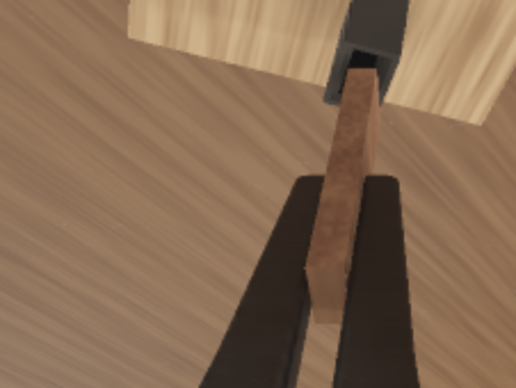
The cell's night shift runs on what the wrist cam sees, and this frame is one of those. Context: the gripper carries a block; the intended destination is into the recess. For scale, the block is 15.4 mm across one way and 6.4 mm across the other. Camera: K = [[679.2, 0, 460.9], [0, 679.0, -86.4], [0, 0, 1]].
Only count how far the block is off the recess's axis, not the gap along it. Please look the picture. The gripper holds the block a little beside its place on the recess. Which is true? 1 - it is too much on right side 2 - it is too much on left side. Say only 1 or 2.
1
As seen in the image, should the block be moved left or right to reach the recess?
Left
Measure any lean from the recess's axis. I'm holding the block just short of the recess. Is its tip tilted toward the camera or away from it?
Away from the camera.
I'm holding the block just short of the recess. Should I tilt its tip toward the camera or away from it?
Toward the camera.
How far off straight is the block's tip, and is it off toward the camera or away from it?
8°, away from the camera
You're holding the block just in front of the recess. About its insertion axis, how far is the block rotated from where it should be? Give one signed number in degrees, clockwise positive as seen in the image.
-19°
